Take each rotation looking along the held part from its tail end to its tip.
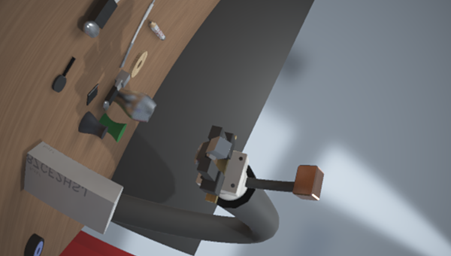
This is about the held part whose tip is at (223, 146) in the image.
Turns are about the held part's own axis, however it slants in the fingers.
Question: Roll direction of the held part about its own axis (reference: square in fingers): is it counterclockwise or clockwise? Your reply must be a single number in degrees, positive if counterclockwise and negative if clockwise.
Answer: 4
